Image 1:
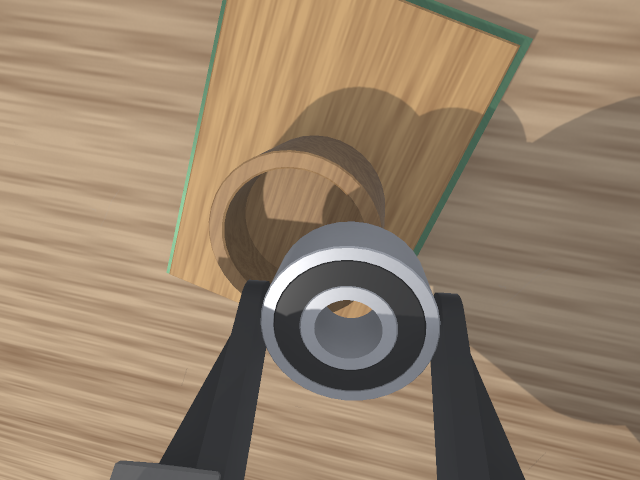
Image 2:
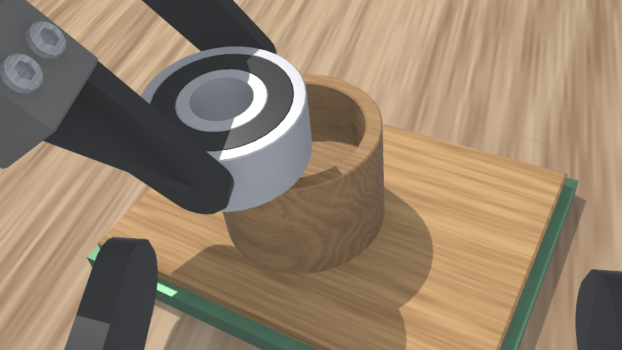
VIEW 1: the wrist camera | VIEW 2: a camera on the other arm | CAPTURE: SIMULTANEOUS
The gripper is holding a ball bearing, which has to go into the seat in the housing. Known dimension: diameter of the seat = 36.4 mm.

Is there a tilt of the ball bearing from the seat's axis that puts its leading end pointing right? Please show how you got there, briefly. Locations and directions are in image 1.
Leading end at x=350, y=293
10 mm back along its center line: x=348, y=315
If it were straight, that would be at x=345, y=316
The difference has a component of 2.6 px right
At about 4.66 px/mm, that's 2.6 / 4.66 = 0.6 mm
Its back end leans asin(0.6 / 10) = 3° that way, so its leading end points left
=> No

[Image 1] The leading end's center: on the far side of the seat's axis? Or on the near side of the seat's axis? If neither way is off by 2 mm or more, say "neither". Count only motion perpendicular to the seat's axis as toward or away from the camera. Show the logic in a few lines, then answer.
Image 1: leading end at x=350, y=293, seat at x=292, y=241
Image 2: leading end at x=233, y=149, seat at x=292, y=125
Let g be the gap along the axis, d the offset away from image 1's camera, and s the offset to the right in image 1
s ≈ 17.8 mm
In image 1 it looks 2.8 mm out along the axis: 0.44 g + 0.87 d - 0.19 s = 2.8
In image 2 it looks -3.4 mm out along the axis: 0.77 g + 0.37 d - 0.51 s = -3.4
Solving: g = 5.2 mm, d = 4.5 mm
=> Far side

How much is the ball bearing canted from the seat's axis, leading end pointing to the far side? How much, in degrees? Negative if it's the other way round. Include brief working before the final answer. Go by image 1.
Leading end at x=350, y=293
10 mm back along its center line: x=348, y=315
If it were straight, that would be at x=345, y=316
The difference has a component of 2.3 px to the near side
At about 3.94 px/mm, that's 2.3 / 3.94 = 0.6 mm
Its back end leans asin(0.6 / 10) = 3° that way, so its leading end points to the far side
=> 3
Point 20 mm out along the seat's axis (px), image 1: x=268, y=278
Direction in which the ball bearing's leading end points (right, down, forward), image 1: [0.10, -0.34, 0.94]
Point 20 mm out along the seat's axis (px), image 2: x=281, y=58
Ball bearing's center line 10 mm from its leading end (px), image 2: x=226, y=118
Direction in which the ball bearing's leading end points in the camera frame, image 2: [0.07, 0.66, 0.75]
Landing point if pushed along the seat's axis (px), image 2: x=237, y=166
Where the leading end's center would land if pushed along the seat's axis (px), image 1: x=352, y=282

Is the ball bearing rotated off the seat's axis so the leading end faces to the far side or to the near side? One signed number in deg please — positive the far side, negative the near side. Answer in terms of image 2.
5

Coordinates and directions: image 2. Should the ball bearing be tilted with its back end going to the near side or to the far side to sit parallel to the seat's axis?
Far side
